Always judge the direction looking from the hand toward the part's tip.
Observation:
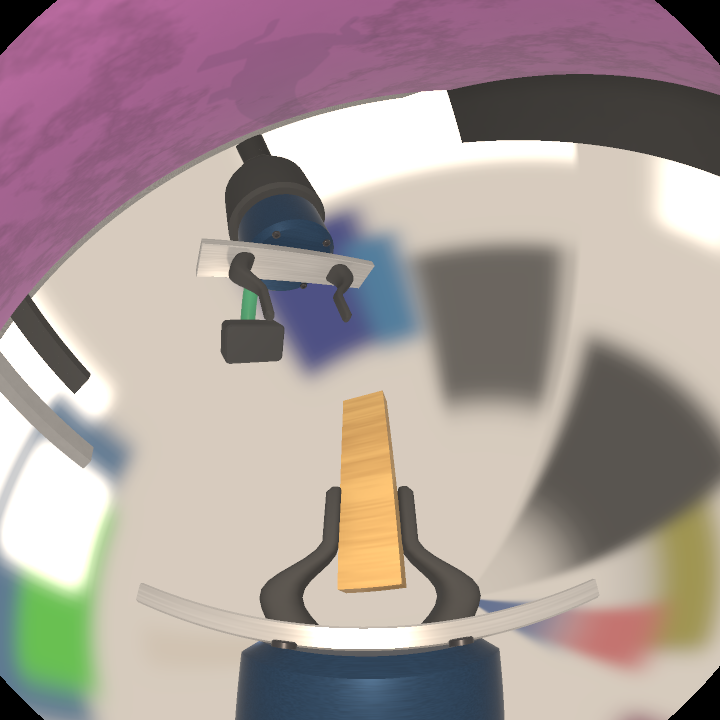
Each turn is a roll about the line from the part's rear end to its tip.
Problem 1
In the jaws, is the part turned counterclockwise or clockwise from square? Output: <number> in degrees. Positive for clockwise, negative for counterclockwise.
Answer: -18

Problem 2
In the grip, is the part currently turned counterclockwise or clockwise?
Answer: counterclockwise
